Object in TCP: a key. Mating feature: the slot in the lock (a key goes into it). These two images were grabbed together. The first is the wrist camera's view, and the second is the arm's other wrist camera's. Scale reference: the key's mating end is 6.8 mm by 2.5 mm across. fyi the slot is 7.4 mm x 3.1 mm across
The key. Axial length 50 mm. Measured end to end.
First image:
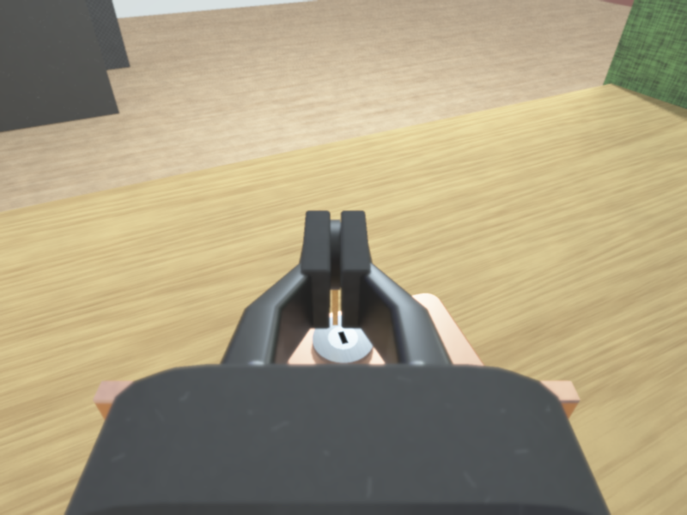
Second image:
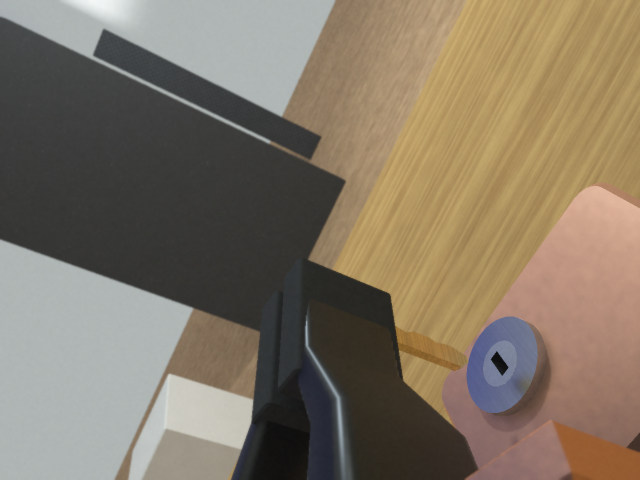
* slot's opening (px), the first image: (343, 337)
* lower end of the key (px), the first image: (335, 324)
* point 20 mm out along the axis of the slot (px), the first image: (343, 304)
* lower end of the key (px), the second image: (464, 361)
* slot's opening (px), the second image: (499, 363)
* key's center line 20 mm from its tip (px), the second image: (403, 338)
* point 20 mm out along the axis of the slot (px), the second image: (440, 339)
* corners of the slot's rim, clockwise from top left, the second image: (496, 350), (508, 367), (502, 376), (490, 359)
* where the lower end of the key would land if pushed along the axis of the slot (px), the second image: (491, 372)
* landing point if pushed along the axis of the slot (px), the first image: (335, 338)

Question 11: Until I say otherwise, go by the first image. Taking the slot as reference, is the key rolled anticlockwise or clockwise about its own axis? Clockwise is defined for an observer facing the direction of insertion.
clockwise

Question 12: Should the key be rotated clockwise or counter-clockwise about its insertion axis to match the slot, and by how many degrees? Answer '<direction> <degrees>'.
counter-clockwise 16

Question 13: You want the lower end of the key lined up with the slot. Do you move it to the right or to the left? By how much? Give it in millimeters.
right, 3.4 mm
